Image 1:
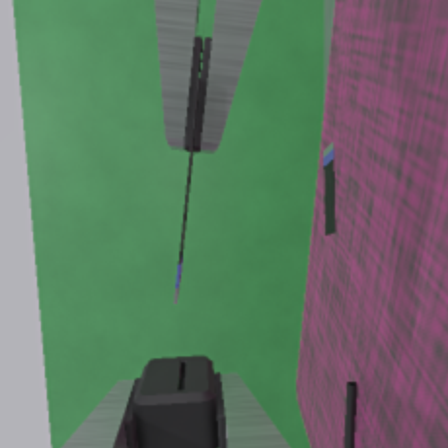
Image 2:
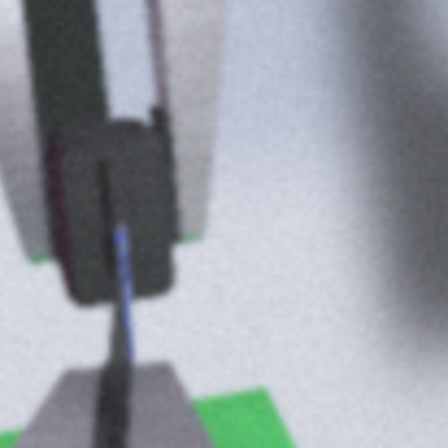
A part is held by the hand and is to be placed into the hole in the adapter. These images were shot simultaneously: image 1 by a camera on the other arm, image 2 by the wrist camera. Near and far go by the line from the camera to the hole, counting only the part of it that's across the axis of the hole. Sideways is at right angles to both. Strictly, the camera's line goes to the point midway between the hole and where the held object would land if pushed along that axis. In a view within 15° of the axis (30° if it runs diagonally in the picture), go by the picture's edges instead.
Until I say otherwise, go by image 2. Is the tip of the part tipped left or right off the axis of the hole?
Right
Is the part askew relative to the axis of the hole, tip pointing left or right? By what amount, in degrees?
10 deg right
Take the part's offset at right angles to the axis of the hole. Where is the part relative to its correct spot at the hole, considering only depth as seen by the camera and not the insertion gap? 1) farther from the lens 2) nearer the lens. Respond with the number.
1
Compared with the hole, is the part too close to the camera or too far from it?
Too far
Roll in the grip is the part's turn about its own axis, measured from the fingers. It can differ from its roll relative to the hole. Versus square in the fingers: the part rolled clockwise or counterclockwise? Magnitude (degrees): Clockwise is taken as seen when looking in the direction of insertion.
0 deg
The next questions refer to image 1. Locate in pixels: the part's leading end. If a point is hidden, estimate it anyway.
(177, 295)
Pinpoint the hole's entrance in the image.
(182, 374)
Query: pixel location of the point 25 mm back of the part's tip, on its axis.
(186, 203)
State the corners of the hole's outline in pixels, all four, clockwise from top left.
(181, 360), (185, 360), (183, 390), (178, 390)
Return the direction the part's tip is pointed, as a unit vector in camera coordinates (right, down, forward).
[-0.11, 0.97, 0.22]
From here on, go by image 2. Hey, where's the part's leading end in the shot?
(127, 286)
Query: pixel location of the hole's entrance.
(106, 220)
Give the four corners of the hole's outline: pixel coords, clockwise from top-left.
(96, 160), (103, 159), (116, 279), (109, 280)
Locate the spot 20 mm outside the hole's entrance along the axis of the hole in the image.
(123, 254)
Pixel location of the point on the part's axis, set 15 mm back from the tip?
(125, 322)
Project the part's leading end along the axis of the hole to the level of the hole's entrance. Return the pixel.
(109, 248)
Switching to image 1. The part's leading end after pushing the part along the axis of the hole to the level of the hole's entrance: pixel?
(182, 367)
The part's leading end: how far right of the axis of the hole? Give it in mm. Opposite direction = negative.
0
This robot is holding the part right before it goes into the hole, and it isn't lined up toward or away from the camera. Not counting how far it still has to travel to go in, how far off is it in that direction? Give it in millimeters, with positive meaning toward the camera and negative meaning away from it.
-5 mm
